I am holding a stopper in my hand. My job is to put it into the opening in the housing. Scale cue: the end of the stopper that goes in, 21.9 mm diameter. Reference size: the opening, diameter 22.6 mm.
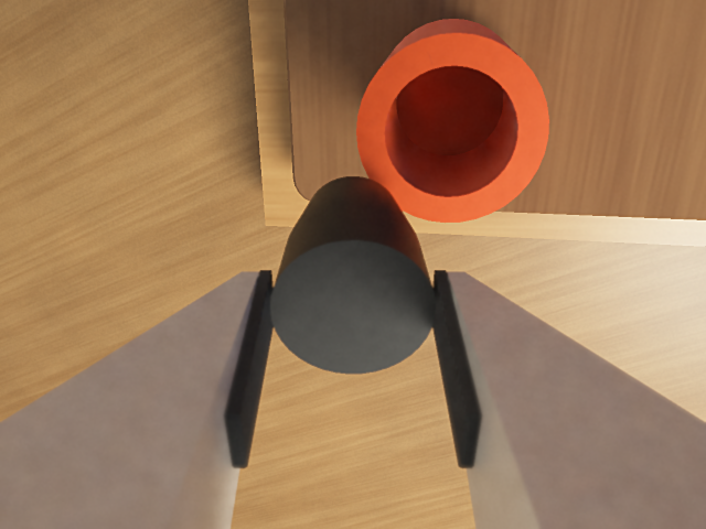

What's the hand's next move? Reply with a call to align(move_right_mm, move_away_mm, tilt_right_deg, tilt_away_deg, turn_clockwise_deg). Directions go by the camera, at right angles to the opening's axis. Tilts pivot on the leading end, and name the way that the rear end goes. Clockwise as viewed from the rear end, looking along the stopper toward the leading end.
align(13.4, -17.8, -9, -5, 0)
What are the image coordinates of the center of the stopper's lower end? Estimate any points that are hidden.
x=353, y=219
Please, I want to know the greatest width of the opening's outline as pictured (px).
135 px
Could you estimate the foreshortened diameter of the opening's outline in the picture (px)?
129 px
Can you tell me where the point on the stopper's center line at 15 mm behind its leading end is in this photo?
x=353, y=263
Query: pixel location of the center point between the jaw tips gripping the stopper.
x=353, y=292
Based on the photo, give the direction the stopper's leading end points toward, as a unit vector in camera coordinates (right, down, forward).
[0.00, -0.53, 0.85]
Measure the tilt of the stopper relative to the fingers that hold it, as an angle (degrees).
0 degrees
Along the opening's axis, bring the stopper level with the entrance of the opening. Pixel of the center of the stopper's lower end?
x=355, y=212
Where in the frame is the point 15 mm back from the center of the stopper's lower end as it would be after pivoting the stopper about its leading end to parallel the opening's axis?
x=339, y=253
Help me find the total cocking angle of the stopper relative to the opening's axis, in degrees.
10 degrees
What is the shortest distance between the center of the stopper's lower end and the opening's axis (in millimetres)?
22 mm
